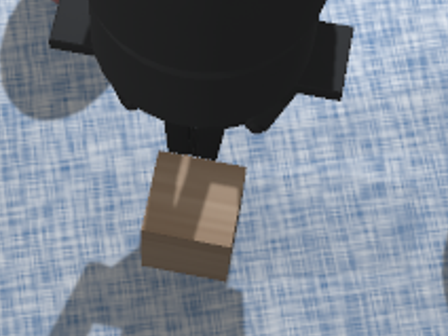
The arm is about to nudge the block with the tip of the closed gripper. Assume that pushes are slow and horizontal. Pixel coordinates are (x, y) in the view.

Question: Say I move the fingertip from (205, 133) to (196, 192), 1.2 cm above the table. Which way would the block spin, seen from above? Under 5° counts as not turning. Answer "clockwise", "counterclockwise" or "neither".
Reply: neither
